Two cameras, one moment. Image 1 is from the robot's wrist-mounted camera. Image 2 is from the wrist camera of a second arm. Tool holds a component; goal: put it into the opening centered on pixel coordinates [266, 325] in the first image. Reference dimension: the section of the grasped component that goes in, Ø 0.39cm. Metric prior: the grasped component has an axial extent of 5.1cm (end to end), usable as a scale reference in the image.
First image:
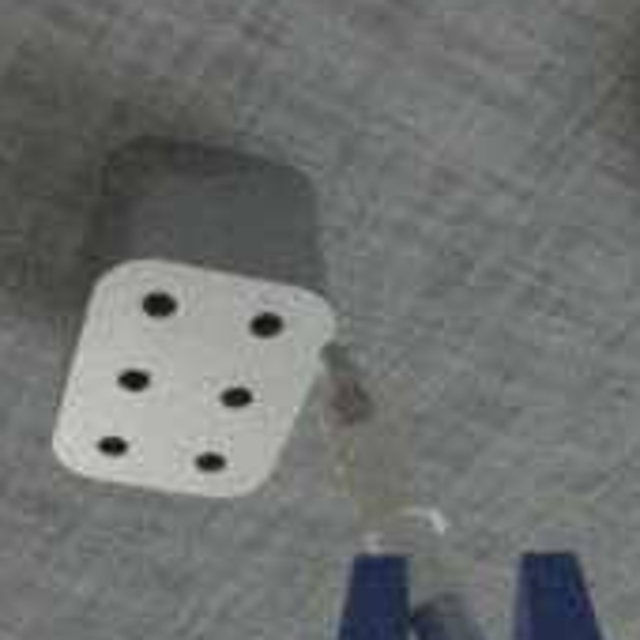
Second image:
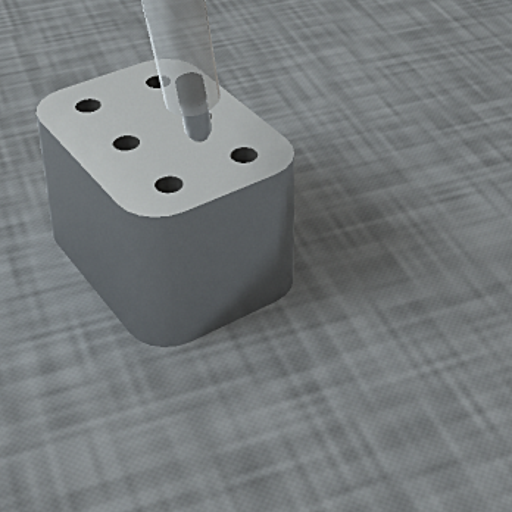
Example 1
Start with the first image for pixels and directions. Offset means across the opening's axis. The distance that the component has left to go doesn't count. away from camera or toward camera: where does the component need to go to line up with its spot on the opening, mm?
away from camera, 12 mm
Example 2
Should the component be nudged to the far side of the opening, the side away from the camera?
Yes
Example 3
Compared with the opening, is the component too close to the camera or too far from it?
Too close
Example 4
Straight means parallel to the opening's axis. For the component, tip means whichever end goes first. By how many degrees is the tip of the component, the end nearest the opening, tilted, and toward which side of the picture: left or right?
9° to the left
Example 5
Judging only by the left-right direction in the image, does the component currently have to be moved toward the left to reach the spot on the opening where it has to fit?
Yes
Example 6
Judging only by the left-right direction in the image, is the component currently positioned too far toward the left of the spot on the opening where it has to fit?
No
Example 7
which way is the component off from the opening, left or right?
right
